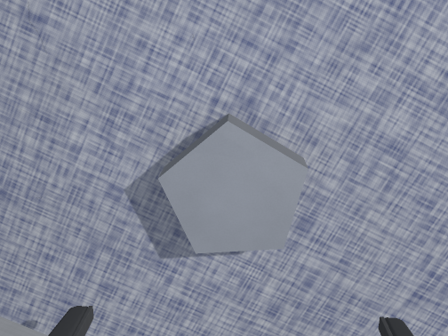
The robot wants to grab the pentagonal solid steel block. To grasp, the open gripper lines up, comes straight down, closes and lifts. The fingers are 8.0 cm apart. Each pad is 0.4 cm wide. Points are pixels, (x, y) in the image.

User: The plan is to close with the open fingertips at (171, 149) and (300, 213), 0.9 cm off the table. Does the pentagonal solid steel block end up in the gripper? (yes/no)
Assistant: yes
